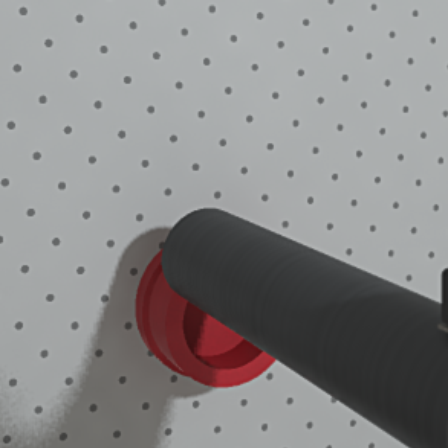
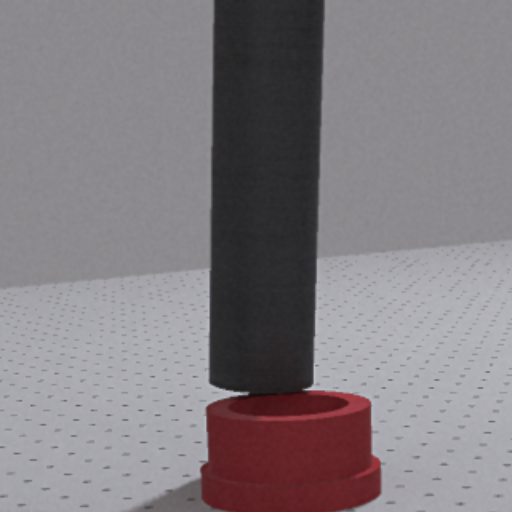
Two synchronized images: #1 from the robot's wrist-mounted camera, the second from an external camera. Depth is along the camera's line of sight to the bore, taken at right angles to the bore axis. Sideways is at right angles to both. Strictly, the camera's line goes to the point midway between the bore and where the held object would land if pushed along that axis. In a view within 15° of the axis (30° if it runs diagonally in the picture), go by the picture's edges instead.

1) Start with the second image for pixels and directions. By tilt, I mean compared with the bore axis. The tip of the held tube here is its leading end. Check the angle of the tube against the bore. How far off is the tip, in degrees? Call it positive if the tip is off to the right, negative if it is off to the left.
-4°
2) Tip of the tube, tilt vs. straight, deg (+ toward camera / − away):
-3°
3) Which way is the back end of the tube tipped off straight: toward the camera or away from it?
The back end is tipped toward the camera.
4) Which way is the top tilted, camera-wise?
Toward the camera.
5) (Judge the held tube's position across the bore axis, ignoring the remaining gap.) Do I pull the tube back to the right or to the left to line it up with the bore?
right
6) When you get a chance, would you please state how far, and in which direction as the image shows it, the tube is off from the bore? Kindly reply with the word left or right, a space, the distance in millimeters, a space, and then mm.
left 6 mm
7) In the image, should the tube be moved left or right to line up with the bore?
Right
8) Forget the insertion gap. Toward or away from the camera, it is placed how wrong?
Too far away from the camera
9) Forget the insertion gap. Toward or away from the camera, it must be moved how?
Toward the camera
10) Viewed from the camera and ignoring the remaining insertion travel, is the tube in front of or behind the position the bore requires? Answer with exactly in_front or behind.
behind
